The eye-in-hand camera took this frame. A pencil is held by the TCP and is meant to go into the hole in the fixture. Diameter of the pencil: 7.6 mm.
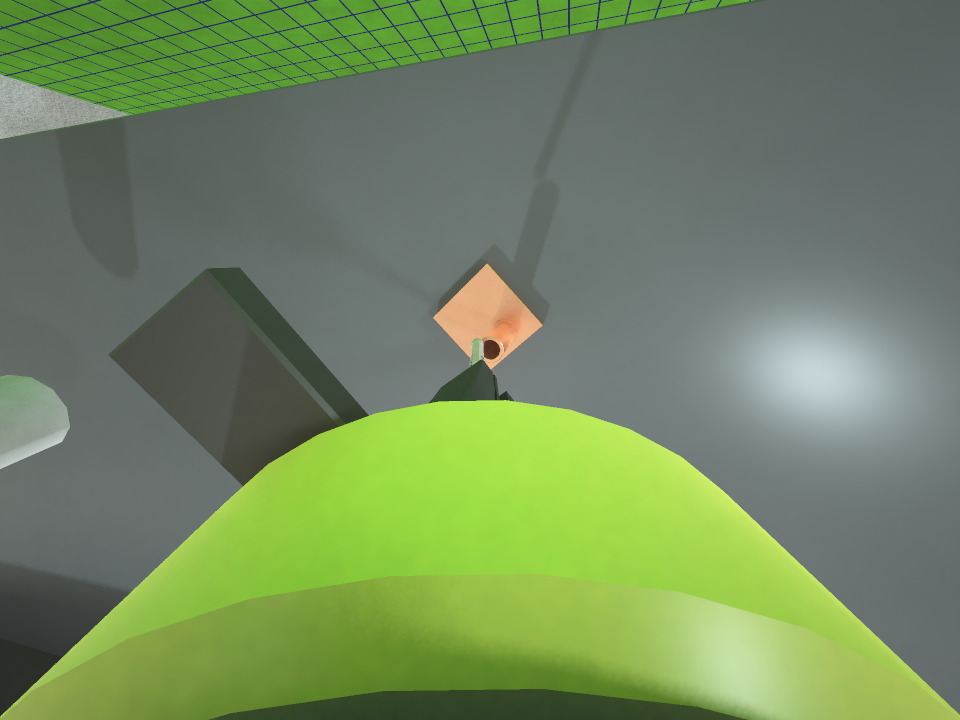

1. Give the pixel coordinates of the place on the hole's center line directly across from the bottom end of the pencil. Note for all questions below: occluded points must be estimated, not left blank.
(488, 351)

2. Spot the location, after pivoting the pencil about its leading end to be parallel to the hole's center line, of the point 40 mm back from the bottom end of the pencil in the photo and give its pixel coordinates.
(459, 361)

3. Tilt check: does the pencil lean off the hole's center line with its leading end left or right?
left

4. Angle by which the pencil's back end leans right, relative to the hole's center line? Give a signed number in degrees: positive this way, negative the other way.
13

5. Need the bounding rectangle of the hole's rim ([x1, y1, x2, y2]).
[480, 340, 499, 359]

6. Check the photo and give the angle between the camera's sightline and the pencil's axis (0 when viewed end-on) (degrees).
13°

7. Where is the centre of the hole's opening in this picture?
(490, 349)

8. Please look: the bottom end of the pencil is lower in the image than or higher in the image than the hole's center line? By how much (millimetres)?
higher, 4.5 mm

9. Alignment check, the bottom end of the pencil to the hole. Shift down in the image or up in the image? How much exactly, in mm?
down, 4.5 mm

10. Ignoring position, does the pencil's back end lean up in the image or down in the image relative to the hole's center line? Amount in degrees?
up, 1°

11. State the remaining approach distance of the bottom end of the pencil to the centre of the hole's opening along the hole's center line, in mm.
3.9 mm

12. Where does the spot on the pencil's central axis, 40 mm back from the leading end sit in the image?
(476, 360)

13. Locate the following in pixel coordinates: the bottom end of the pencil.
(477, 343)

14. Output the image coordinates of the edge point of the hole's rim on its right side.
(499, 350)

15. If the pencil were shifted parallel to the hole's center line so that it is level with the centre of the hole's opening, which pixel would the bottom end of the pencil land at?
(478, 342)

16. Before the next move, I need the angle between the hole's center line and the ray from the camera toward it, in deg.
19°

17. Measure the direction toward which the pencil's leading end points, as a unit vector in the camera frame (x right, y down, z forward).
[0.00, -0.26, 0.97]

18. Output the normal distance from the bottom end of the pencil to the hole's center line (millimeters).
8.5 mm
